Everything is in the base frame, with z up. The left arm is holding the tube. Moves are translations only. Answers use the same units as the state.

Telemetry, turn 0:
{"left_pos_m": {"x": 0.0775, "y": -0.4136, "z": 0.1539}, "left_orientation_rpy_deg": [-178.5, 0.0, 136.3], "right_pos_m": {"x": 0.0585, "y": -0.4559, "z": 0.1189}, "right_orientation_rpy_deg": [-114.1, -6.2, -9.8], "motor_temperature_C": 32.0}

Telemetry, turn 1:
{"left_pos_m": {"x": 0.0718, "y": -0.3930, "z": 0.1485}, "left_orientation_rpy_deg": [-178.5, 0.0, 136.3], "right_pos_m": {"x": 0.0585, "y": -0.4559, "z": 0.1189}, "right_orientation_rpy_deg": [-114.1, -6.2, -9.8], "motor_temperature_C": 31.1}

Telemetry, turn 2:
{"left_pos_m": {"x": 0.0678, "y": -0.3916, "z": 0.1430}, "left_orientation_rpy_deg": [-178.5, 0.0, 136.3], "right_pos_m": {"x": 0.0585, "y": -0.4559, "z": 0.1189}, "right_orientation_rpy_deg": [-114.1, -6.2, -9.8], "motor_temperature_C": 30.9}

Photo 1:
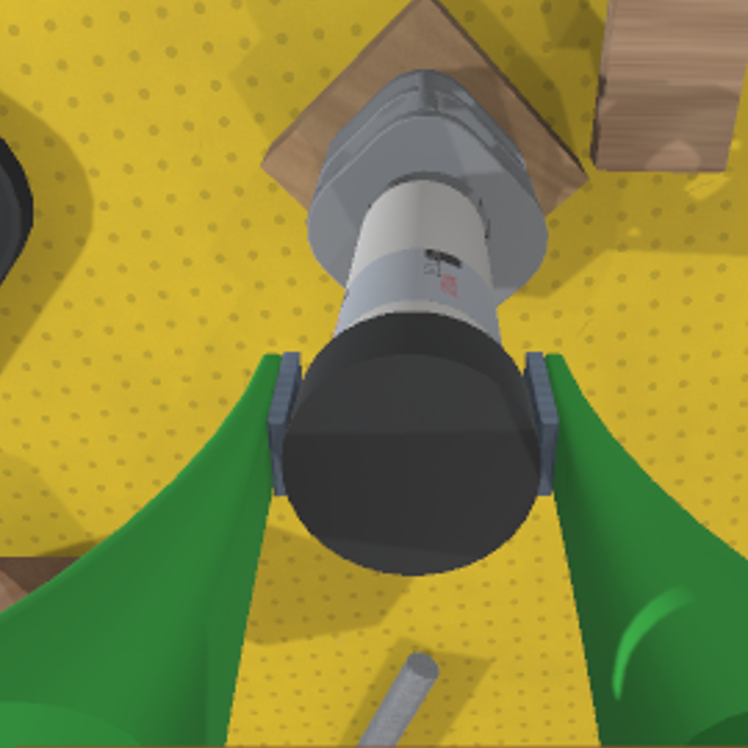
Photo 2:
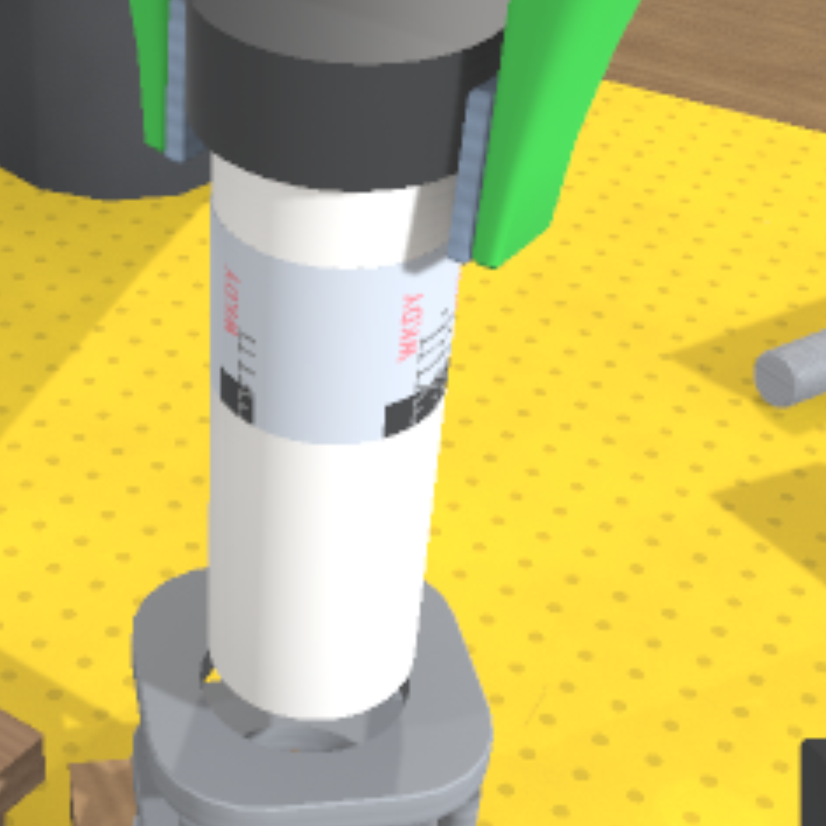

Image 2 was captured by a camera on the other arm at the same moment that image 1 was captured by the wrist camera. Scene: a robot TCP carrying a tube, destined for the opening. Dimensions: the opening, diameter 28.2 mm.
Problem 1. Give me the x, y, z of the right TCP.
{"x": 0.0585, "y": -0.4559, "z": 0.1189}
